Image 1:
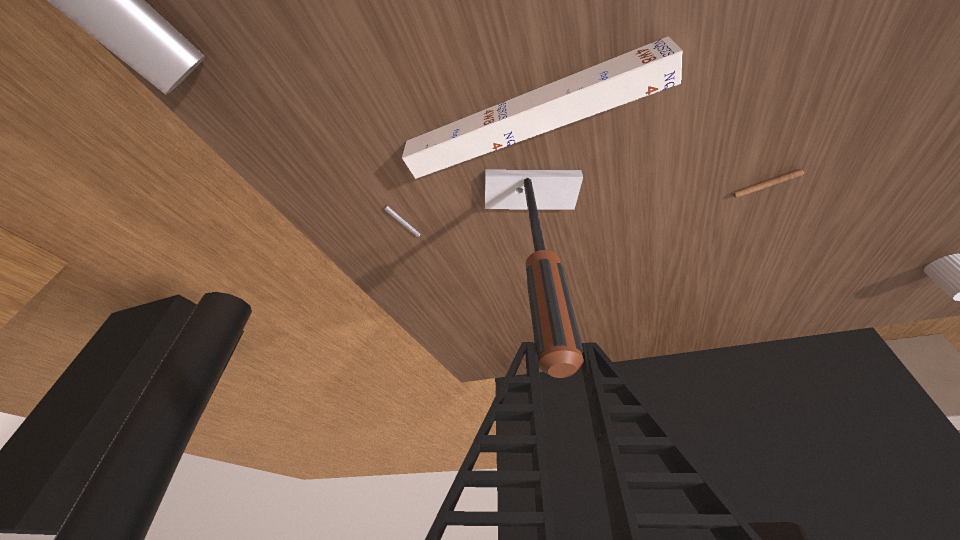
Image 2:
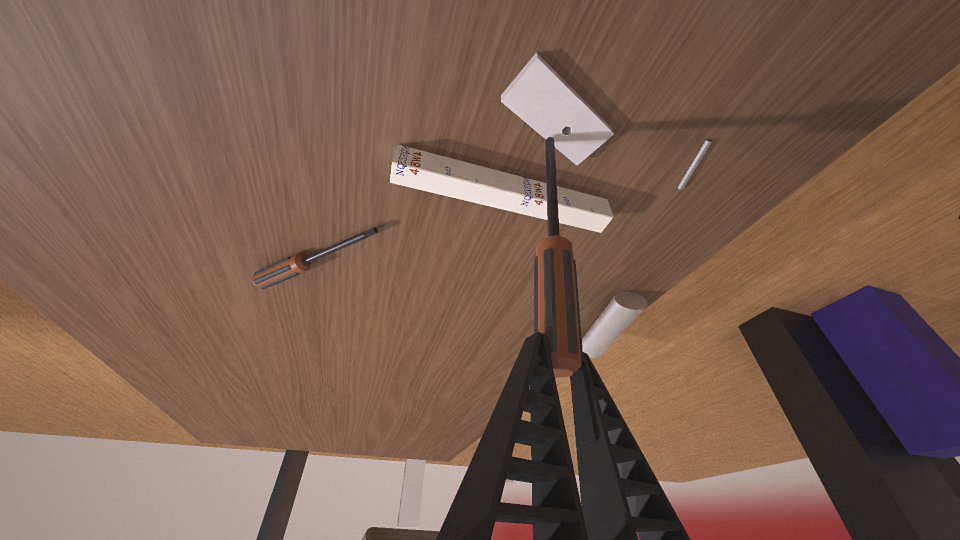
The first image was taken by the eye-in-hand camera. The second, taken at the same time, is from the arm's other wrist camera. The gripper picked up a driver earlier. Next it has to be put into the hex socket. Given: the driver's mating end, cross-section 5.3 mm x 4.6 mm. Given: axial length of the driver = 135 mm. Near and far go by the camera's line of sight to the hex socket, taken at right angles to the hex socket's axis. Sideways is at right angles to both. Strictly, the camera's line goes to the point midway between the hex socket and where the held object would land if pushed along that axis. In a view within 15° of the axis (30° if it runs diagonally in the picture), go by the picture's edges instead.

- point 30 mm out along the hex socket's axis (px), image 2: (575, 161)
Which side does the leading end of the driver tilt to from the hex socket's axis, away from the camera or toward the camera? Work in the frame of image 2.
toward
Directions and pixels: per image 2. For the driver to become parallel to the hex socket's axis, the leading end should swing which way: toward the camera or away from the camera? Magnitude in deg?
away, 3°
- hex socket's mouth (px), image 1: (519, 190)
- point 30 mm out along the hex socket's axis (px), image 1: (522, 221)
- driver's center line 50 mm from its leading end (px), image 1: (535, 227)
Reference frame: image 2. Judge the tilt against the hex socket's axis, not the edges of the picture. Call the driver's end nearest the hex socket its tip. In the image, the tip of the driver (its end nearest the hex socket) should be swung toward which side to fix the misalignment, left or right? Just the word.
left
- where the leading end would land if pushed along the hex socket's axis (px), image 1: (527, 179)
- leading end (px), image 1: (527, 181)
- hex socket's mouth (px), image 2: (566, 131)
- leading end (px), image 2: (550, 140)
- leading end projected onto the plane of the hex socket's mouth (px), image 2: (549, 138)
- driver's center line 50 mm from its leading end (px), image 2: (552, 202)
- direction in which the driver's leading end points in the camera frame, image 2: [0.09, -0.83, 0.56]
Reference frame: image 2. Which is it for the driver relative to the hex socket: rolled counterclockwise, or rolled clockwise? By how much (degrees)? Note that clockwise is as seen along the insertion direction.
Hard to tell from this view: probably between 18° clockwise and 10° counterclockwise. A closer look or another angle would help.
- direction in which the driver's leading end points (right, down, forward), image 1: [0.01, -0.68, 0.73]
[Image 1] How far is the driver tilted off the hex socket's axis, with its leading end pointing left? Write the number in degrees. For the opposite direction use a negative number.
1
